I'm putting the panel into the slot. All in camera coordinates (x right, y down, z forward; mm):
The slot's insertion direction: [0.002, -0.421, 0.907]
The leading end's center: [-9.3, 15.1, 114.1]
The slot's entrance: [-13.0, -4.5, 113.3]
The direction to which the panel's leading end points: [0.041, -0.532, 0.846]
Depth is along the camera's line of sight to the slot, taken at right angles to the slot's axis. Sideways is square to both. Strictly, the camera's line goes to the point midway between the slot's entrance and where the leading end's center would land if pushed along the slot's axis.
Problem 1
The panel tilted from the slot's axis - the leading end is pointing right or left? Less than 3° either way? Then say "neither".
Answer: neither
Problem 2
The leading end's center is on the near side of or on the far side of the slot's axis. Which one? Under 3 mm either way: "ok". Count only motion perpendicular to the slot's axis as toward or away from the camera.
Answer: Far side
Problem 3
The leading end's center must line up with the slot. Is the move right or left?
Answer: Left
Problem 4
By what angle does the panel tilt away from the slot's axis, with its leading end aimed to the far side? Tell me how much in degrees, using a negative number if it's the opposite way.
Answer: -7.6
